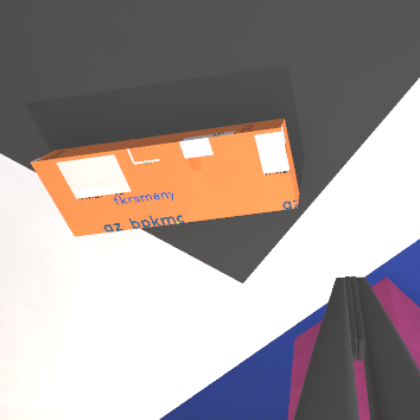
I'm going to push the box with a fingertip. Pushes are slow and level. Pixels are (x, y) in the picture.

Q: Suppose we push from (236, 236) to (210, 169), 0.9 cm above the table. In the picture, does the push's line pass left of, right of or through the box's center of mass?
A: Right of it

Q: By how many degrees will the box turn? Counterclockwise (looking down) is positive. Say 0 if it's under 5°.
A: 22
